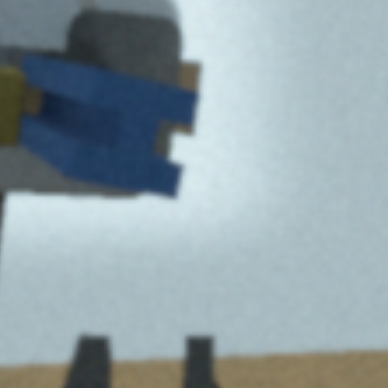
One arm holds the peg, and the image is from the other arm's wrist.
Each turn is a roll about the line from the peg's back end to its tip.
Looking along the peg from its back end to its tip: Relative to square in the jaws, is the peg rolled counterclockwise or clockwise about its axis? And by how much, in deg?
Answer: 8 degrees counterclockwise
